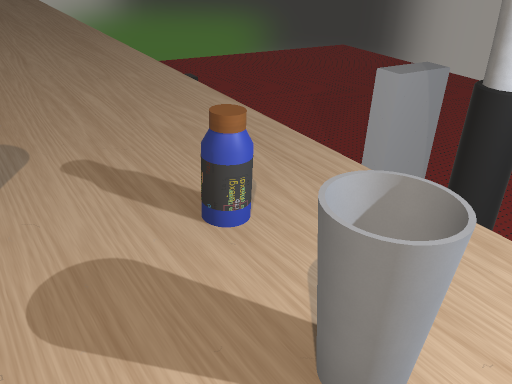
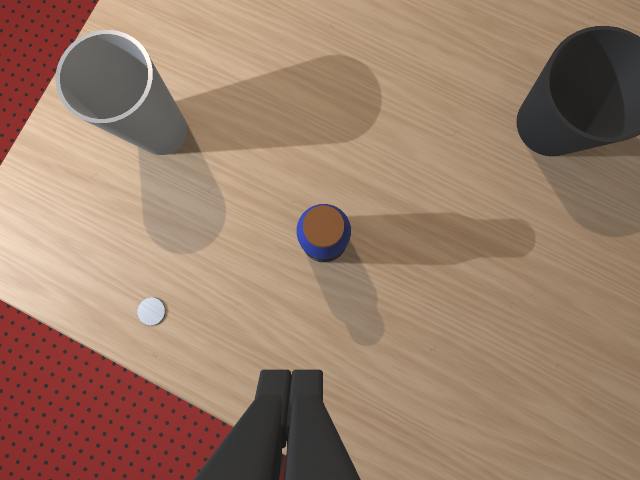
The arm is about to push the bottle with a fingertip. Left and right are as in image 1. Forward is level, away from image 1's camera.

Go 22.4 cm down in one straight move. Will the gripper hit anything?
No.
